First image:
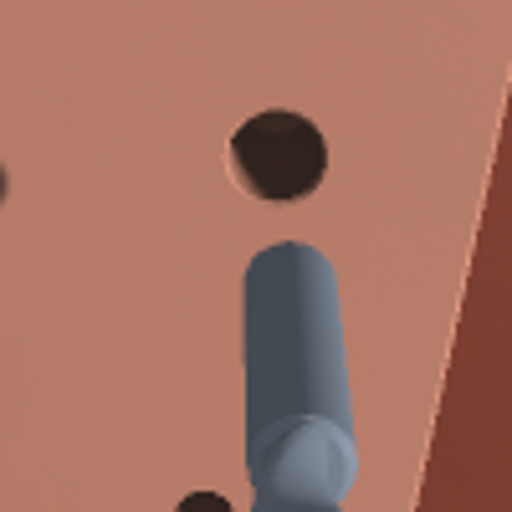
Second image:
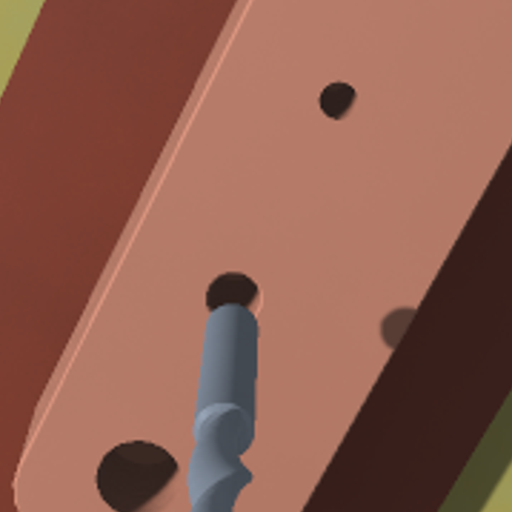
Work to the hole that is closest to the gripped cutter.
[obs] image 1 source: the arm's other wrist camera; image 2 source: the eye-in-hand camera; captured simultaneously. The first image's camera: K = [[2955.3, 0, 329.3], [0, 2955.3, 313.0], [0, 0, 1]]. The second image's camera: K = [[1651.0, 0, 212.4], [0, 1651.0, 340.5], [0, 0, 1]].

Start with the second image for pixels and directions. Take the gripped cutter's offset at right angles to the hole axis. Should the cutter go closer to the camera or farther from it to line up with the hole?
Farther
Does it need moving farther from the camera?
Yes.
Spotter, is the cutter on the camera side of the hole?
Yes
